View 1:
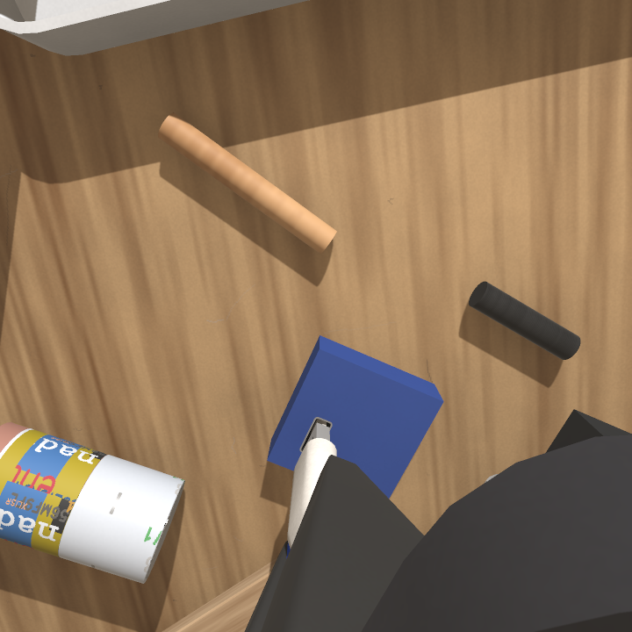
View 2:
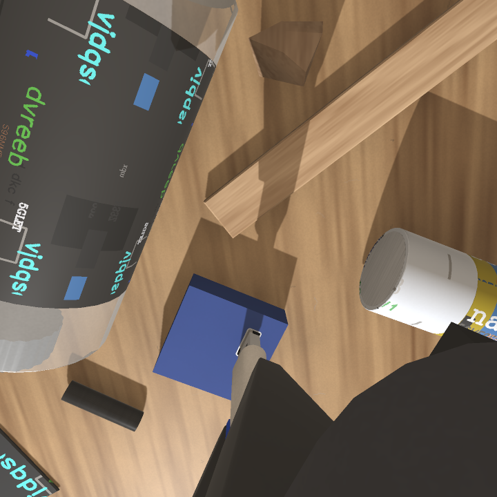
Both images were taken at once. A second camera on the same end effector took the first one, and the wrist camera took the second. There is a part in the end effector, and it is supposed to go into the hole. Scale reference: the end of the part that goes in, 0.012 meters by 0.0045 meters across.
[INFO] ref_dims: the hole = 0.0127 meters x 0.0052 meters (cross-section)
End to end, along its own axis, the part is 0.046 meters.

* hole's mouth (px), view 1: (315, 437)
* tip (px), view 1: (315, 440)
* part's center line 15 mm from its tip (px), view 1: (314, 467)
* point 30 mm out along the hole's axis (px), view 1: (314, 495)
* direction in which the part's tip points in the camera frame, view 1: [0.01, -0.27, 0.96]
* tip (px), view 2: (248, 346)
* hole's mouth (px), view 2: (248, 344)
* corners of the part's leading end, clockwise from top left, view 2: (249, 331), (259, 335), (247, 360), (237, 356)
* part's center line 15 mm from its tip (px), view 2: (249, 367)
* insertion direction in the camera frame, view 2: [-0.02, -0.28, 0.96]
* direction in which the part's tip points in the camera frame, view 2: [-0.01, -0.29, 0.96]
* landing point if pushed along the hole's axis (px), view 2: (248, 343)
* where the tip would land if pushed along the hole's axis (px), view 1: (315, 437)
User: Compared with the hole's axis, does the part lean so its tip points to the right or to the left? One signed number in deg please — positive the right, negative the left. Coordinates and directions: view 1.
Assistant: 0
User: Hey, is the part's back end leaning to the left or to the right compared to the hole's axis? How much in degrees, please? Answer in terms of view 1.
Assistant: 0°
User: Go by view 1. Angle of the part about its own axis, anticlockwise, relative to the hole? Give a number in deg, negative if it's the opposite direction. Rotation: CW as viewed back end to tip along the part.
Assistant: 0
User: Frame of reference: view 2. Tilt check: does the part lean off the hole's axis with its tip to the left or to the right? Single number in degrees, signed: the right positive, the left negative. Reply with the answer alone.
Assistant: 0
